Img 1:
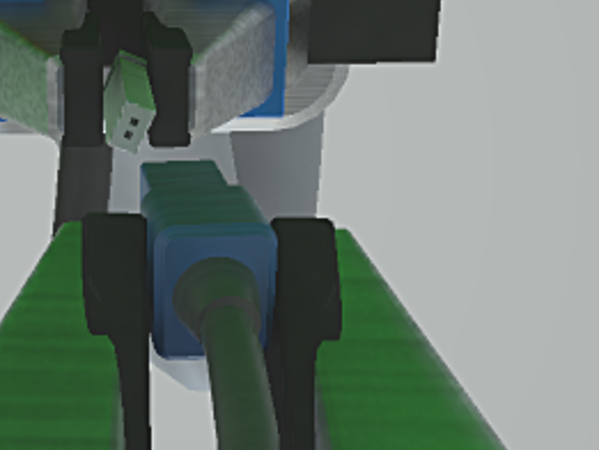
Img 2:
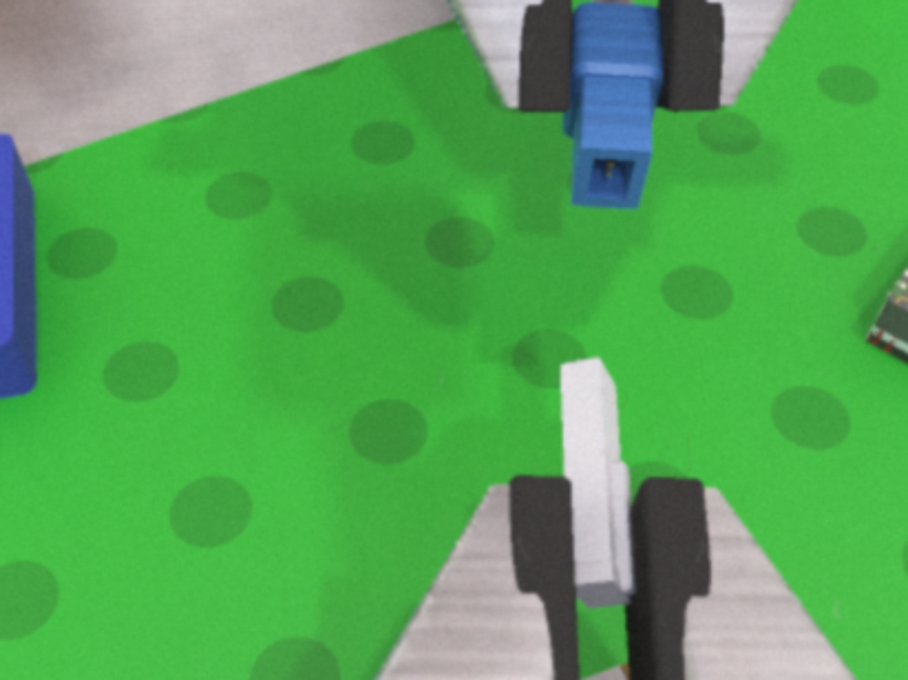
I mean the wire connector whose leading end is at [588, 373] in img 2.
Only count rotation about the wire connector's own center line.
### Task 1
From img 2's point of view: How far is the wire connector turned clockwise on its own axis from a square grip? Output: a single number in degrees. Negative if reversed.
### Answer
-23
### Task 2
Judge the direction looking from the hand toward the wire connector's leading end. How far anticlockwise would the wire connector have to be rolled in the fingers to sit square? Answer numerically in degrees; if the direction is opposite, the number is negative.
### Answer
-23
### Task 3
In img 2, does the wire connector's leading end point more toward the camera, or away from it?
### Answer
Away
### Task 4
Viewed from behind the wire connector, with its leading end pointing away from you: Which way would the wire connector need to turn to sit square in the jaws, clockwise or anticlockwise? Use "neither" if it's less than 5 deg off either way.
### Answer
Clockwise
